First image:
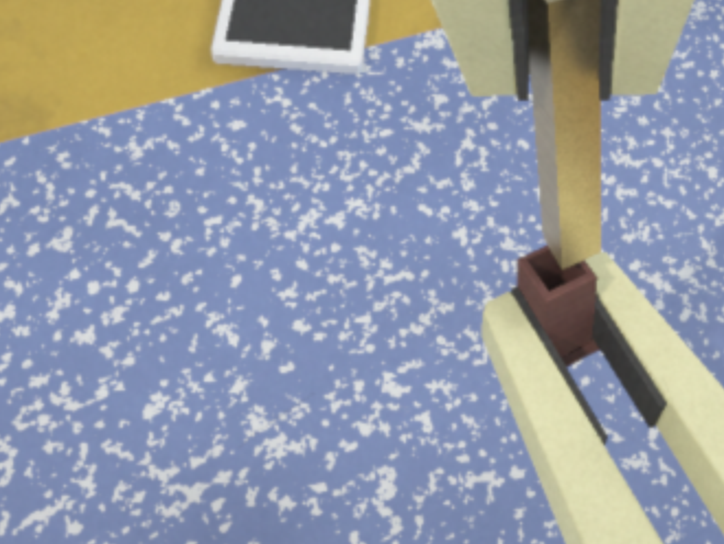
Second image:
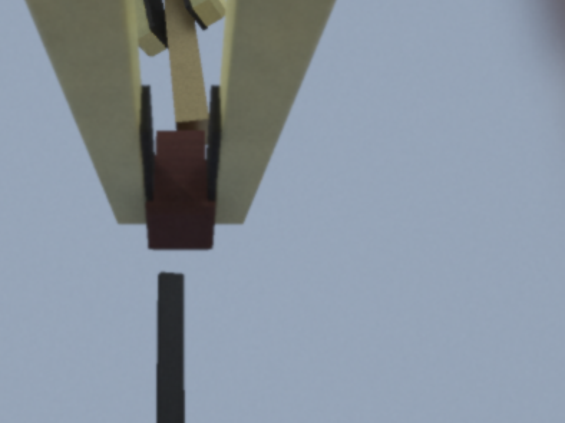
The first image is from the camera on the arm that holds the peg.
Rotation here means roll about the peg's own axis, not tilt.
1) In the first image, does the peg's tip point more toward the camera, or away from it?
away
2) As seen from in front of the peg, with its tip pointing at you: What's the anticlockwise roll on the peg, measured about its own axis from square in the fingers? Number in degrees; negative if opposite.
-26
